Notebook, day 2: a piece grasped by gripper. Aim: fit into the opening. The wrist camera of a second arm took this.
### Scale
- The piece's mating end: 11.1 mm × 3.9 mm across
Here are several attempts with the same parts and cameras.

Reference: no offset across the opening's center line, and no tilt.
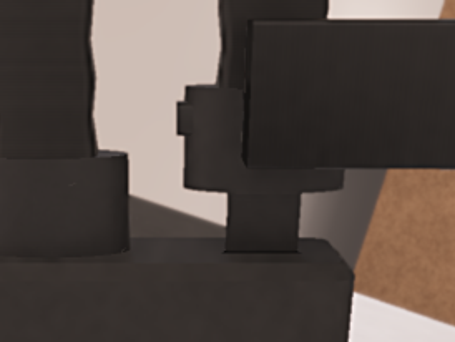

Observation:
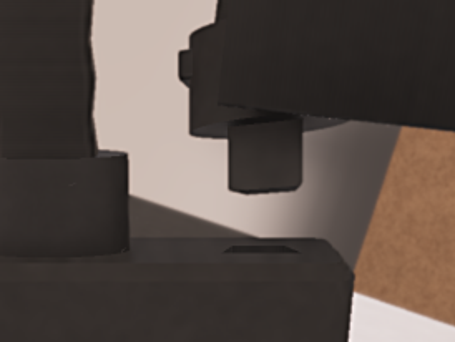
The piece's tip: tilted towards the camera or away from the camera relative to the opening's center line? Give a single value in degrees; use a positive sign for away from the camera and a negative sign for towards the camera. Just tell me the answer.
-23

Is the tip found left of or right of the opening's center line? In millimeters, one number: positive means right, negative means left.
0.7

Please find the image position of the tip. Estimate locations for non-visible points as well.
x=267, y=191

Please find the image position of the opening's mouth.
x=260, y=249

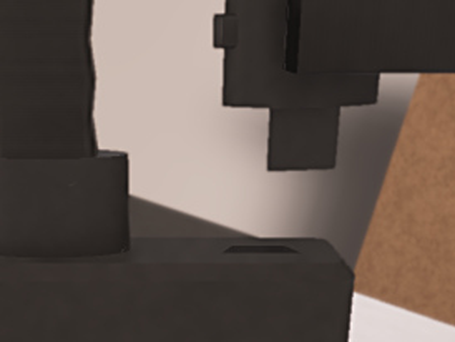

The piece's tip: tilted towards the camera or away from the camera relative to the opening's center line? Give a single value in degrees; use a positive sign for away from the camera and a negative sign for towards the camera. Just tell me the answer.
0

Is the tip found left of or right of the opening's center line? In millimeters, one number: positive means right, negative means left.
4.8

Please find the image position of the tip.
x=296, y=168

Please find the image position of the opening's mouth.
x=260, y=249

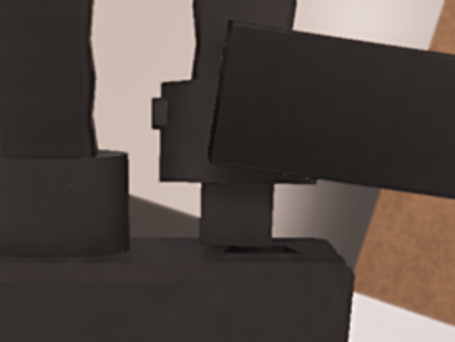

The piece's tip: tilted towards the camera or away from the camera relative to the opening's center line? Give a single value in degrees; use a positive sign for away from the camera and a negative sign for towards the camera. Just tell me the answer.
-11

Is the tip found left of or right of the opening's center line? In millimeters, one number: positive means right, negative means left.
-3.8

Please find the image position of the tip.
x=235, y=245

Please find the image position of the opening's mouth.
x=260, y=249

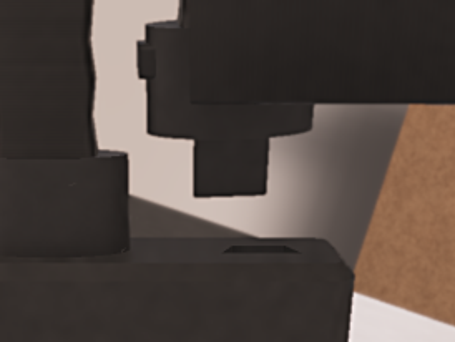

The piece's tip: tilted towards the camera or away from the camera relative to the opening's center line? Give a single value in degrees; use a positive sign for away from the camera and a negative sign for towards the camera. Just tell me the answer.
7

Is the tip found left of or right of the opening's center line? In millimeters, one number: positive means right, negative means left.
-5.2

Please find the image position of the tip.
x=227, y=193

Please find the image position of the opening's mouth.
x=260, y=249

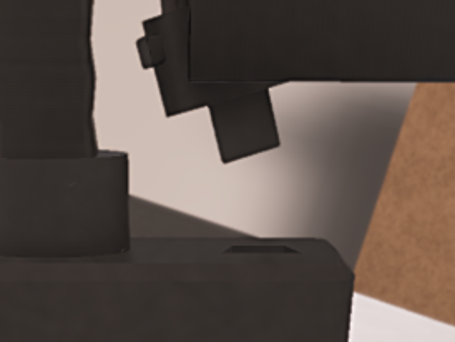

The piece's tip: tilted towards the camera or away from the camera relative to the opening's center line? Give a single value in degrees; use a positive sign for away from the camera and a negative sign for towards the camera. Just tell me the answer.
-4

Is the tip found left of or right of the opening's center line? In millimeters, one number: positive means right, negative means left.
-2.8

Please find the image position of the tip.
x=246, y=156

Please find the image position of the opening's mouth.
x=260, y=249

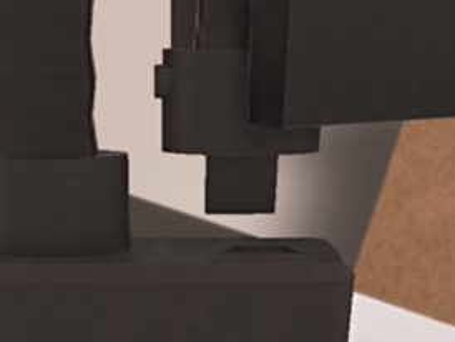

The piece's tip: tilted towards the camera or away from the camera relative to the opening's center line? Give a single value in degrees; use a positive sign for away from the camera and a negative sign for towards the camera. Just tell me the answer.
0

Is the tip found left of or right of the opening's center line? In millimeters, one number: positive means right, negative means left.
-3.7

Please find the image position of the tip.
x=237, y=212

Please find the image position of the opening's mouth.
x=260, y=249

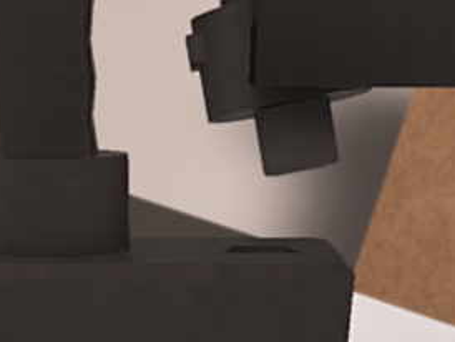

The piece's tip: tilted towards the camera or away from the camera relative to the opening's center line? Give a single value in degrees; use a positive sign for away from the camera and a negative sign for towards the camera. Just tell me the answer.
-15

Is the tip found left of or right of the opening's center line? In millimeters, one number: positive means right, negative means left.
5.2

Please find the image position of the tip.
x=299, y=170

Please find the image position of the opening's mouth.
x=260, y=249
